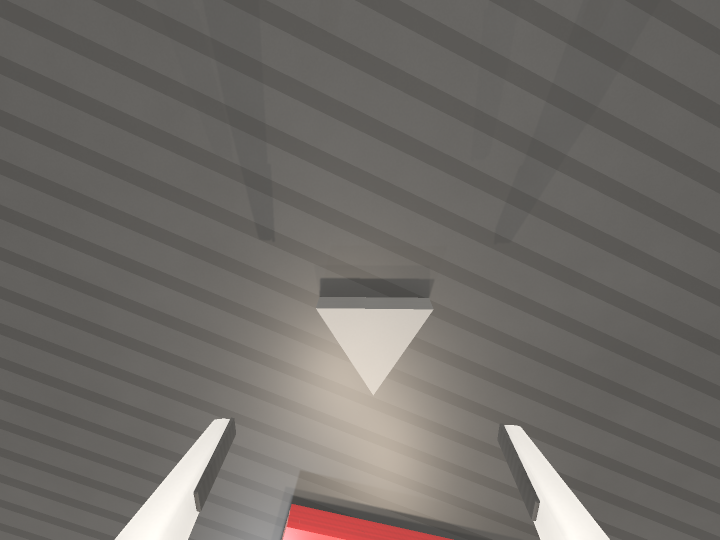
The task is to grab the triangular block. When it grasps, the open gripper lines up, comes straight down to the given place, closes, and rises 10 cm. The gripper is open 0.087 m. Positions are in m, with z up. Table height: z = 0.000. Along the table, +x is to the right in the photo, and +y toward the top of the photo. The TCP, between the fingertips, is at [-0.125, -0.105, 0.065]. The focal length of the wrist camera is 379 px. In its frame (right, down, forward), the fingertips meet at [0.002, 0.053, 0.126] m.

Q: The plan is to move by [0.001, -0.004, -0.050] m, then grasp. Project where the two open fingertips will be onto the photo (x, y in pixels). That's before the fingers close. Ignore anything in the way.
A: [275, 354] and [465, 357]

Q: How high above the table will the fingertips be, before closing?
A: 0.014 m

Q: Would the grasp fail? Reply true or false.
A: true

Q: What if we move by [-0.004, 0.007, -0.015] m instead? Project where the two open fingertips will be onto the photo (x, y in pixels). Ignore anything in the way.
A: [235, 380] and [474, 385]

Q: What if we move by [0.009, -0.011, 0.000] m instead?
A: [265, 451] and [521, 457]
